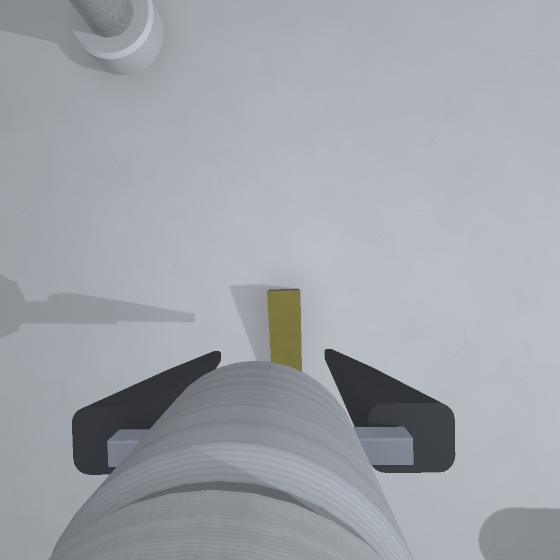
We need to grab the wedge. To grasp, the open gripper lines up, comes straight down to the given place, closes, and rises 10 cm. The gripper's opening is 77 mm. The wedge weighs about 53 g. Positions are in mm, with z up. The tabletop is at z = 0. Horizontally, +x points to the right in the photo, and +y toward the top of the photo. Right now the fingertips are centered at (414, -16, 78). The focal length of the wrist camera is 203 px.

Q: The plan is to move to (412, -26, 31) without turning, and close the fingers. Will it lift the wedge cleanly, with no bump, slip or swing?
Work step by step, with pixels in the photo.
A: Open fingertips: (233, 347) and (312, 346)
Their height above the table: 31 mm
Way in: clear.
Between the pads: nothing. They close 14 mm short of it.
Answer: No

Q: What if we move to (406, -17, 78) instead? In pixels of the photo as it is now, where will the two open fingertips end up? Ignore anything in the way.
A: (210, 356) and (313, 355)

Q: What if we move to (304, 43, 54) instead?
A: (103, 277) and (190, 274)

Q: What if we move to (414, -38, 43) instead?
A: (232, 364) and (316, 362)

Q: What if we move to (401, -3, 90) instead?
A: (196, 343) and (308, 341)

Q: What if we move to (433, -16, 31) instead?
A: (254, 337) and (334, 336)

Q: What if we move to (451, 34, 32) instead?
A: (273, 286) and (353, 284)

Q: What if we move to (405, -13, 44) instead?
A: (222, 338) and (306, 336)

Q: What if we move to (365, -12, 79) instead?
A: (155, 350) and (258, 348)
